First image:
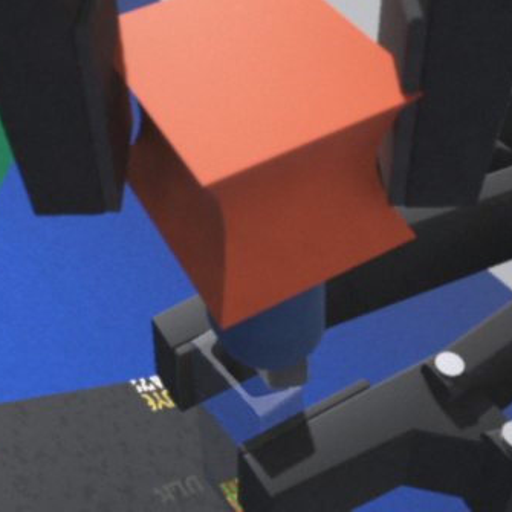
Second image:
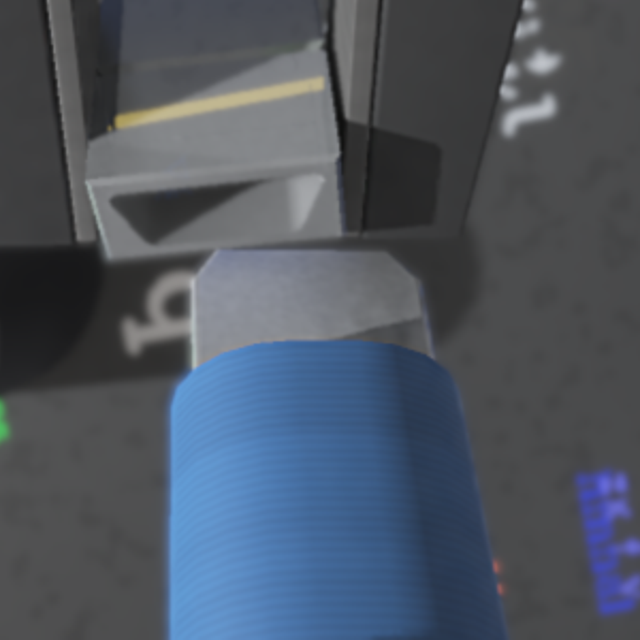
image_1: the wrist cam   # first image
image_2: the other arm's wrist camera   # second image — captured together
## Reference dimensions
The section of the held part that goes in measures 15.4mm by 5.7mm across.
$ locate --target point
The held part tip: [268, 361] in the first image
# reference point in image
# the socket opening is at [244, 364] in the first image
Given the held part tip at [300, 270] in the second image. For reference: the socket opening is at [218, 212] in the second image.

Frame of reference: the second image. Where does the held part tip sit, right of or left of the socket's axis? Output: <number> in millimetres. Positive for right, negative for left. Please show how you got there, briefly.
Leading end at [300, 270], socket at [218, 212]
Gap along the axis ≈ 6.7 mm
Pushed straight in, it lands at [293, 201]
Its miss has a component of 75.4 px right
Scale that way ≈ 13.56 px/mm
Offset = 75.4 / 13.56 = 5.6 mm
Answer: 5.6
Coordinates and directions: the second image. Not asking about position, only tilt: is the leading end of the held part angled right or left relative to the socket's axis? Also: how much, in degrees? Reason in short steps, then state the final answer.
Leading end at [300, 270]
20 mm back along its center line: [327, 544]
If it were straight, that would be at [325, 536]
The difference has a component of 1.1 px right
At about 17.56 px/mm, that's 1.1 / 17.56 = 0.1 mm
Its rear end leans asin(0.1 / 20) = 0° that way
Answer: 0 degrees
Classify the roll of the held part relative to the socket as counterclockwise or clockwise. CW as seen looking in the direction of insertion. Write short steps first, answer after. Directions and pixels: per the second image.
Across its leading end, its midline runs from [214, 270] to [386, 271]
Matched to the socket, that would run from [214, 278] to [387, 262]
So it's rolled about 9° clockwise
Answer: Clockwise
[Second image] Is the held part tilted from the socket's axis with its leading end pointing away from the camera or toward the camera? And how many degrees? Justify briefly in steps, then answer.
If it were straight, the held part would be seen about 49° from end-on
It's seen about 52° from end-on
Its rear end leans 52 - 49 = 3° away from the camera, so its leading end points toward the camera
Answer: Toward, 3 degrees
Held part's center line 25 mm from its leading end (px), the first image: [260, 253]
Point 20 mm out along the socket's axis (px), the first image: [241, 283]
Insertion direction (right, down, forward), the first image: [0.04, 0.76, 0.65]
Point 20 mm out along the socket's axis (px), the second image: [226, 446]
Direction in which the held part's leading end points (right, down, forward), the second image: [0.00, -0.70, 0.72]
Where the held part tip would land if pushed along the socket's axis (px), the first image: [268, 386]
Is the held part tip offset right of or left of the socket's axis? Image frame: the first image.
Right
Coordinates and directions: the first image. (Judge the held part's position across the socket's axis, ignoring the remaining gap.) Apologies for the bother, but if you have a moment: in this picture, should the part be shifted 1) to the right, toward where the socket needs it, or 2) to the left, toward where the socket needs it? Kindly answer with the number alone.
2
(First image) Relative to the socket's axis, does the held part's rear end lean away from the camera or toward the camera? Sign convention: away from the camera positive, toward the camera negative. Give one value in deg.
-2
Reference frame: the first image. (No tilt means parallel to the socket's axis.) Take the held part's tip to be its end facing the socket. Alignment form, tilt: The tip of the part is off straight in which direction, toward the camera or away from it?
The tip is off straight by 2° away from the camera.
